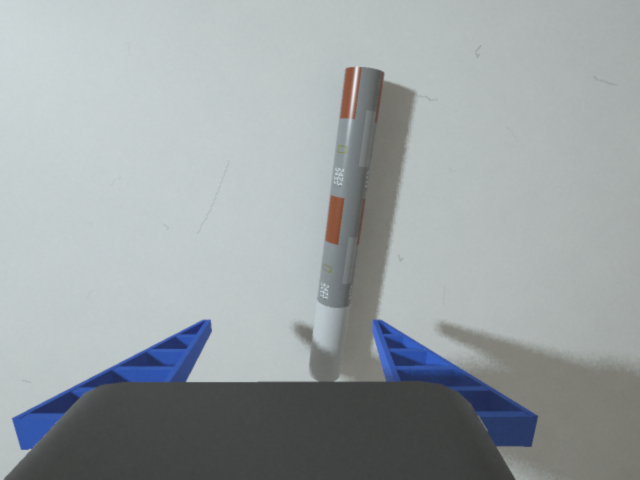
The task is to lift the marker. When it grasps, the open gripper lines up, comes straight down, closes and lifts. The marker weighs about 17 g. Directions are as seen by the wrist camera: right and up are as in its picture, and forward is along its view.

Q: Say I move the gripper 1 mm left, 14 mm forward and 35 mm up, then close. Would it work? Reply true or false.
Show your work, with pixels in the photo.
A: Open fingertips: [219, 241] and [366, 241]
Their height above the table: 7 mm
Way in: clear.
The fingers overlap it by 9 mm from their tips.
Width at the pads: 15 mm
Once gripped, the pads press on it head-on.
Weight: about 17 g
Center of mass: [341, 240], 1 mm horizontally from the middle of where it's gripped
The pads can hold that.
Answer: true

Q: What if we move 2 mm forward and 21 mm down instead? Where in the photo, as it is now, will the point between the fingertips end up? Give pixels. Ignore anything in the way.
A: [292, 374]

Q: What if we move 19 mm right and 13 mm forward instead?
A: [336, 318]

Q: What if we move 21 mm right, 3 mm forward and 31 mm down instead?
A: [341, 397]

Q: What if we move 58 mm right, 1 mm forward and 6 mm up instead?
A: [431, 309]

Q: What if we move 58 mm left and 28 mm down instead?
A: [152, 393]
